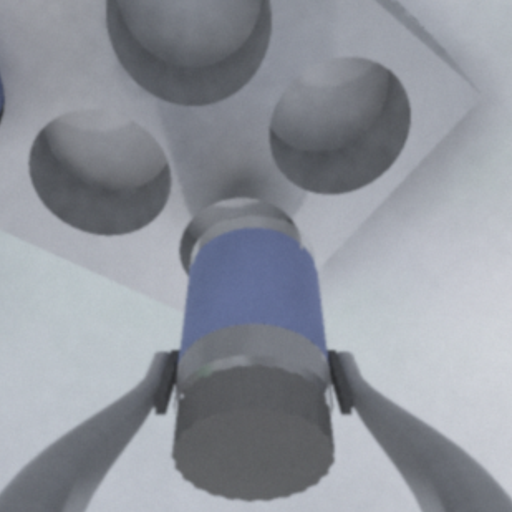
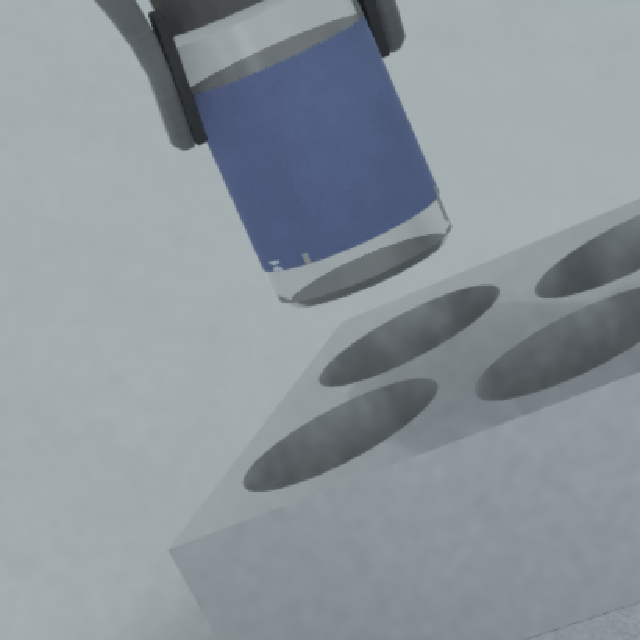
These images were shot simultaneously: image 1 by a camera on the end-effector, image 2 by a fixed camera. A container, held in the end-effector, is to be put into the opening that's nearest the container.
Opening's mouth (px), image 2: (408, 335)
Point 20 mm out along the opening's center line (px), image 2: (363, 251)
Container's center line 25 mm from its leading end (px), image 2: (318, 157)
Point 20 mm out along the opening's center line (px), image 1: (244, 290)
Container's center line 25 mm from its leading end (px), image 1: (253, 319)
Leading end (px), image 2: (367, 270)
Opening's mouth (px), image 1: (240, 252)
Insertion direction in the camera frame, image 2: [0.48, 0.86, 0.18]

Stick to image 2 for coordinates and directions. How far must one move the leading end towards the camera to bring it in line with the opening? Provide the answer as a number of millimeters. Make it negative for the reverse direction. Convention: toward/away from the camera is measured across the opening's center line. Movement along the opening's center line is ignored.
-8.9
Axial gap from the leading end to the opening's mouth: 17.9 mm
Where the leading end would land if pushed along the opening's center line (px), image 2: (408, 346)
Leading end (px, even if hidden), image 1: (253, 264)

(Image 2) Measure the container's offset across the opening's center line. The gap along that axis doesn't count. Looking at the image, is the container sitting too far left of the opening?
Yes
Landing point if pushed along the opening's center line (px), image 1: (249, 230)
